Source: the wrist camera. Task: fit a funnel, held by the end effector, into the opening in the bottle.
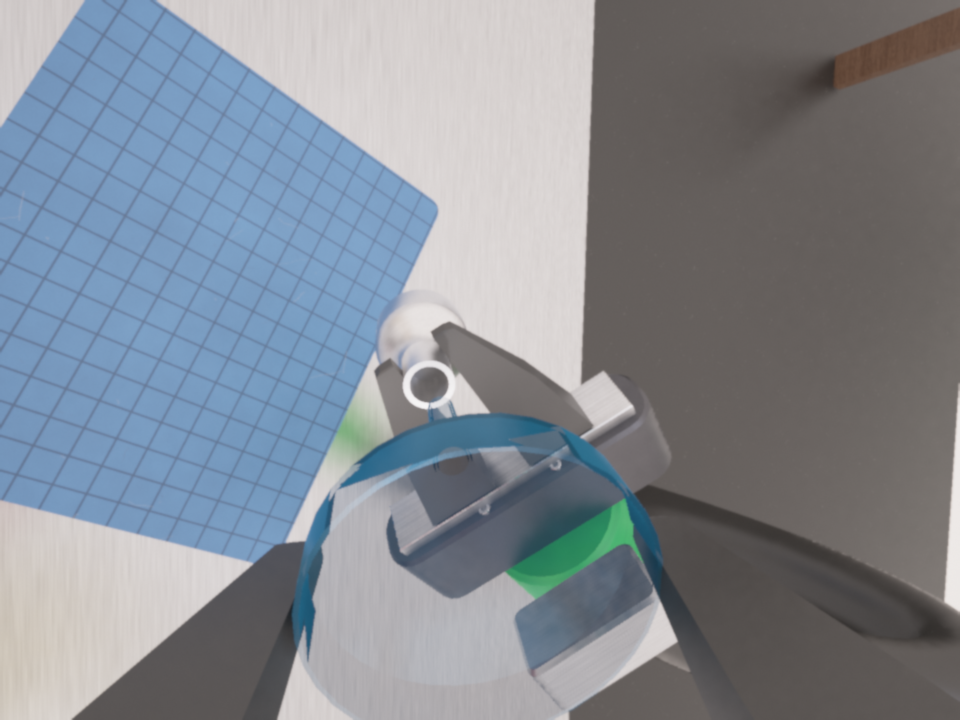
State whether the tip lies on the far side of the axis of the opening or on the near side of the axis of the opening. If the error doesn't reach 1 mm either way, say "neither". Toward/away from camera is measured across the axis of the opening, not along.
Near side
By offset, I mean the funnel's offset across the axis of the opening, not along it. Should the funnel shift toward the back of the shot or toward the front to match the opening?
Toward the back
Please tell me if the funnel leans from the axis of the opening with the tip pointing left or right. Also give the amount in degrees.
Left, 0.8°
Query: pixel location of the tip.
(440, 408)
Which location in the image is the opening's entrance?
(429, 385)
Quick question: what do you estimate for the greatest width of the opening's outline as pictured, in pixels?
40 px
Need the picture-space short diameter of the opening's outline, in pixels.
36 px
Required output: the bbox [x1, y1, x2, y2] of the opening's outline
[409, 366, 449, 403]
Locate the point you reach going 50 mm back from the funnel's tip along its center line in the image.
(467, 523)
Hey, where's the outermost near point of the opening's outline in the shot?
(426, 366)
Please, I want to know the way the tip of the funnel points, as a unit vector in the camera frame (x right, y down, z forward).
[-0.16, -0.34, 0.93]
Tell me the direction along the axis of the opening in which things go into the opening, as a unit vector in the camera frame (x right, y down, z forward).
[-0.14, -0.35, 0.93]
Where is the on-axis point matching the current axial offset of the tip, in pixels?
(435, 420)
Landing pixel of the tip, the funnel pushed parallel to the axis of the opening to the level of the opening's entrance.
(434, 374)
